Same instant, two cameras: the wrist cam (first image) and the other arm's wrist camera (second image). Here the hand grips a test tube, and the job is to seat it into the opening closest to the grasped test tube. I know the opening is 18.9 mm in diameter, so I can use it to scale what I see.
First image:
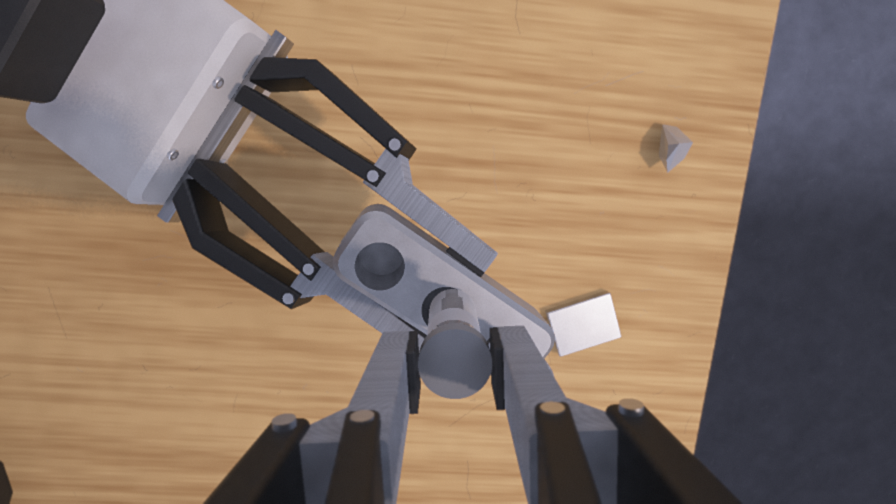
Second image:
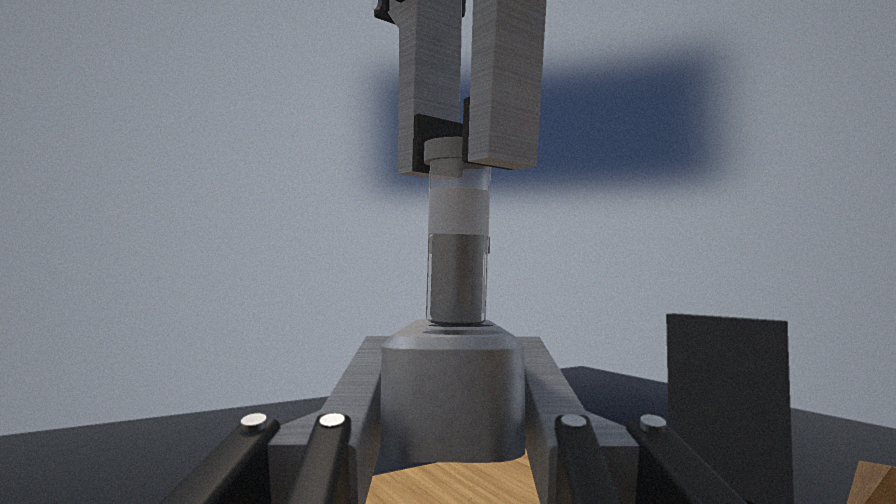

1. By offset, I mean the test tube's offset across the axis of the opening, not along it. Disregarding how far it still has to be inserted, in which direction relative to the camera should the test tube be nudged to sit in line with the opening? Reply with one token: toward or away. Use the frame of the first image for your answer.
toward
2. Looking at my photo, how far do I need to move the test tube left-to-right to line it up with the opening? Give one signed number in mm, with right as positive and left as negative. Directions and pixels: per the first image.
-2.6 mm
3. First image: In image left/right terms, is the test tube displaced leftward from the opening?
No
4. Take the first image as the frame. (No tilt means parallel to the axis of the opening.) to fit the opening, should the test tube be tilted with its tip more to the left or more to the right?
left
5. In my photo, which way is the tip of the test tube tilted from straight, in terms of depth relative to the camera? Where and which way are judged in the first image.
Away from the camera
